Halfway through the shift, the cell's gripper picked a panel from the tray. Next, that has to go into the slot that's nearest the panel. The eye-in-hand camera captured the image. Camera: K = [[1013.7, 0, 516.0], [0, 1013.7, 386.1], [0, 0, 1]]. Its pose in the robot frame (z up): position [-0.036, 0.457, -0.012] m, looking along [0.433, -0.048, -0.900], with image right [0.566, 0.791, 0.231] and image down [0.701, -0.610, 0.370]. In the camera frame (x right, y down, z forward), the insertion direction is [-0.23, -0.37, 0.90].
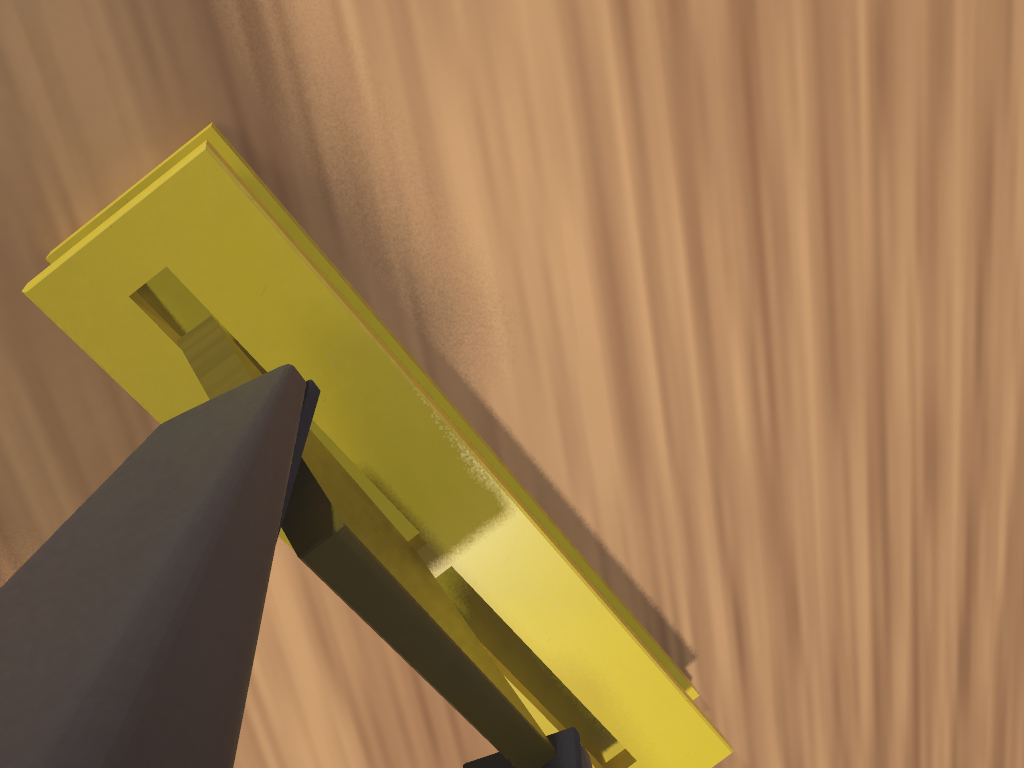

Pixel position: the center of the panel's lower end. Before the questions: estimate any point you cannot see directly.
(313, 461)

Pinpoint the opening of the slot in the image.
(291, 429)

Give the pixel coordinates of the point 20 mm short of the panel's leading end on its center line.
(376, 557)

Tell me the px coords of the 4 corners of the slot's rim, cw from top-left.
(128, 296), (166, 266), (428, 541), (396, 566)

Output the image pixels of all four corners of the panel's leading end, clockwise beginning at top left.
(176, 339), (210, 314), (417, 552), (392, 573)

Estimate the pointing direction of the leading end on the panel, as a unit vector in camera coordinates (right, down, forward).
[-0.50, -0.49, 0.71]

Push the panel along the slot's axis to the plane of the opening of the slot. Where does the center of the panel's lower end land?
(310, 434)

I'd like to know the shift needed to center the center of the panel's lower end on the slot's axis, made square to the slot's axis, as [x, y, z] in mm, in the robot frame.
[-2.3, -1.4, 0.0]

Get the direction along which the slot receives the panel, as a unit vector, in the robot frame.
[0.00, 0.00, -1.00]

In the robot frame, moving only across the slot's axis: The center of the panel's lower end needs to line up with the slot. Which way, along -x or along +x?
-x

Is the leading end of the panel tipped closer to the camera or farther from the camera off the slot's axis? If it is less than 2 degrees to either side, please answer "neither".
Closer

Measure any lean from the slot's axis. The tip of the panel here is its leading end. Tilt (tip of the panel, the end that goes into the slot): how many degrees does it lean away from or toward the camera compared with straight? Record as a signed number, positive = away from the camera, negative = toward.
-11°

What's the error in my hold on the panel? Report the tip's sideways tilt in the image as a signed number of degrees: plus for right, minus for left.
-17°

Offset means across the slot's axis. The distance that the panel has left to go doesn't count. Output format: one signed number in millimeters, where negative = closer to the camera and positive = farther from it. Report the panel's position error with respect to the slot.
1.0

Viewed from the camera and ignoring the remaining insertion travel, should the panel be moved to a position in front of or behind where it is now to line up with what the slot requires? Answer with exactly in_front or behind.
in_front

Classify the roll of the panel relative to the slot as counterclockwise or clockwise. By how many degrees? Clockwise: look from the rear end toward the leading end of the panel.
6 degrees clockwise

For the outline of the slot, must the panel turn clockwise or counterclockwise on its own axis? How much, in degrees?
6 degrees counterclockwise
